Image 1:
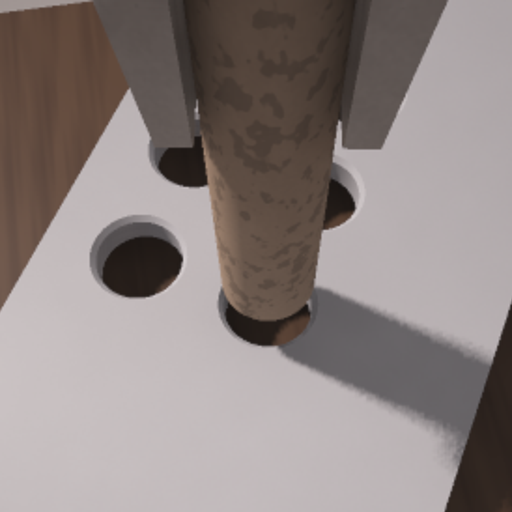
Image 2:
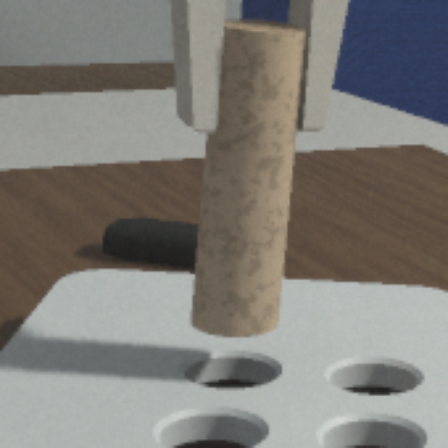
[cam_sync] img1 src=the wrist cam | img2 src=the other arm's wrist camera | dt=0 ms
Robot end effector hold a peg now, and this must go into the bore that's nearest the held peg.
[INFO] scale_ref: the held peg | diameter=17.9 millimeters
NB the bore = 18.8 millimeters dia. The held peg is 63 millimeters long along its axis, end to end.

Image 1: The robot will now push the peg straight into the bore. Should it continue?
Yes. It's lined up and straight, so push it straight in.

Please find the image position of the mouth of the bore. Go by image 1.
[268, 303]

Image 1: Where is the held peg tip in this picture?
[268, 278]

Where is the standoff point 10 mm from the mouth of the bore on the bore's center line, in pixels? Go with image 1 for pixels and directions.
[268, 276]

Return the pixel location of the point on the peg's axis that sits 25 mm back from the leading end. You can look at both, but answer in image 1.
[268, 186]

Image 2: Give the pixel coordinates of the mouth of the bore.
[231, 368]

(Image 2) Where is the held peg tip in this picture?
[234, 321]

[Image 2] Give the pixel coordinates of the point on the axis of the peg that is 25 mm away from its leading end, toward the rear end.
[245, 205]

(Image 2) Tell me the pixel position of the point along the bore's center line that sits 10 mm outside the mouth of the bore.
[235, 322]

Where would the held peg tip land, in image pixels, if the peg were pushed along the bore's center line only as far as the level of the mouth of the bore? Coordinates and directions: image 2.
[231, 368]

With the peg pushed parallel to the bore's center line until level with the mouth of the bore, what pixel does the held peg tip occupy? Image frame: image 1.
[267, 305]

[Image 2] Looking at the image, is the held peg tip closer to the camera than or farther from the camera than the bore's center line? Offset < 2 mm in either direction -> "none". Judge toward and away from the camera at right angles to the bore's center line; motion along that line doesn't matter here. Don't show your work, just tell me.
none
